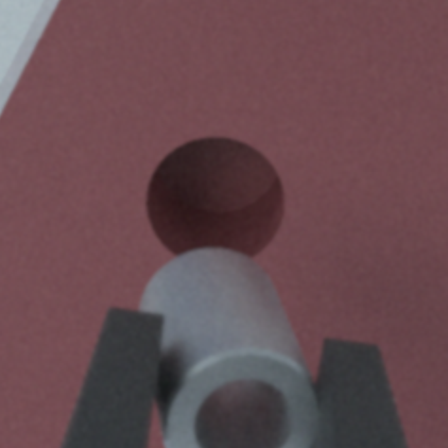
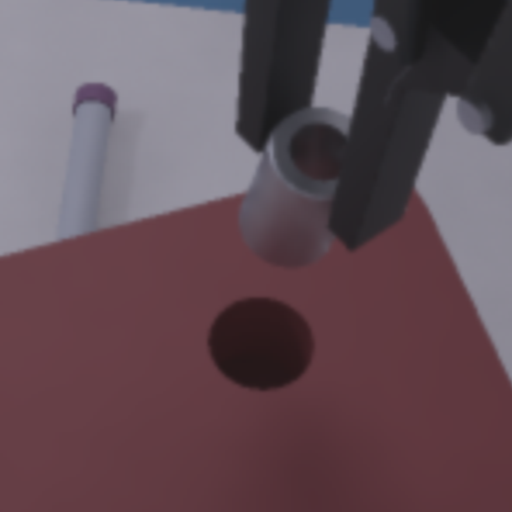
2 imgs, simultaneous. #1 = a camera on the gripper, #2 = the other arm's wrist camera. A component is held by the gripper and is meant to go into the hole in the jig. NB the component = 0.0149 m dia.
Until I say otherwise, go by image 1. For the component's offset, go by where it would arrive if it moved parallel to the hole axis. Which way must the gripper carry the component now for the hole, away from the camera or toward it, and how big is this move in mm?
Away from the camera, 1 mm.
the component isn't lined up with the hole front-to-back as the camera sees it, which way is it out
forward, toward the camera
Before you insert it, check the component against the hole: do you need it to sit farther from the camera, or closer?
Farther
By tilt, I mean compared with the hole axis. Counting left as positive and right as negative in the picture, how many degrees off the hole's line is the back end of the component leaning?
-9°
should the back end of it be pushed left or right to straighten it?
left
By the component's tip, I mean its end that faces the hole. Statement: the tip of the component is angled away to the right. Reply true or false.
false
